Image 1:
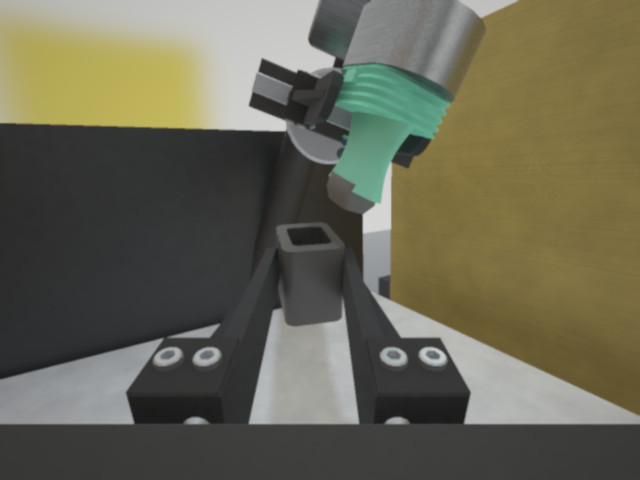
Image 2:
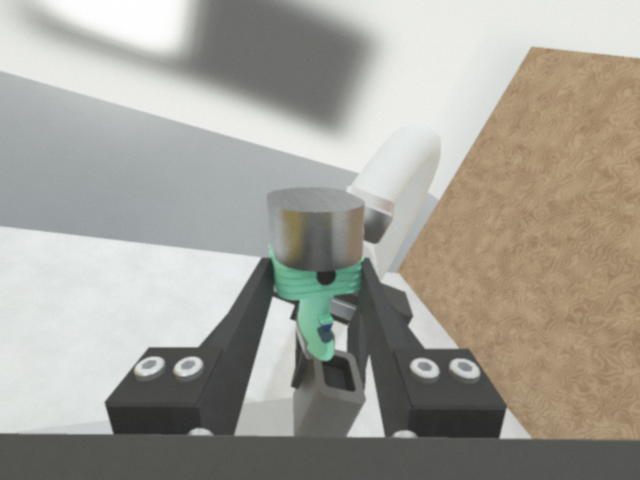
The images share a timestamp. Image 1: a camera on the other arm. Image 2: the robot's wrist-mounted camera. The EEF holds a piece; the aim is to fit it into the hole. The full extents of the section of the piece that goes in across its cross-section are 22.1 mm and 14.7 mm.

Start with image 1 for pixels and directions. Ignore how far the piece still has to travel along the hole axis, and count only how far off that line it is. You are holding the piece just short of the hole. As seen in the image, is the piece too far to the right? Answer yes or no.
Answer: Yes
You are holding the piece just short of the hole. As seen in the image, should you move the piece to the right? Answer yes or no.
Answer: No
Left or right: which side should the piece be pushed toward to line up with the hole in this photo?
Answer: left
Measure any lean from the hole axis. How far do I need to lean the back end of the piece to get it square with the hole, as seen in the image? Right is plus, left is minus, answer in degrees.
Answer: -20°
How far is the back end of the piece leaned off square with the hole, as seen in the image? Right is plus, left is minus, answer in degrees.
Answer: 20°
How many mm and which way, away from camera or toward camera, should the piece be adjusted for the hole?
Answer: 5.4 mm toward the camera.
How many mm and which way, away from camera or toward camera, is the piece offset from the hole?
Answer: 5.4 mm away from the camera.
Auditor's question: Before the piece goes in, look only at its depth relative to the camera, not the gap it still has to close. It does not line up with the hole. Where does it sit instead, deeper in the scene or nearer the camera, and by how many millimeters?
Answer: Deeper in the scene, 5.4 mm
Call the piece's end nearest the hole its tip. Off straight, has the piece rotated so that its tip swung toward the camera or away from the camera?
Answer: Toward the camera
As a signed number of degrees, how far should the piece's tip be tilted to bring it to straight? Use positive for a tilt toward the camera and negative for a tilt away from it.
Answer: -2°
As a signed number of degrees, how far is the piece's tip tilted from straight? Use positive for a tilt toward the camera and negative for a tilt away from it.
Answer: +2°
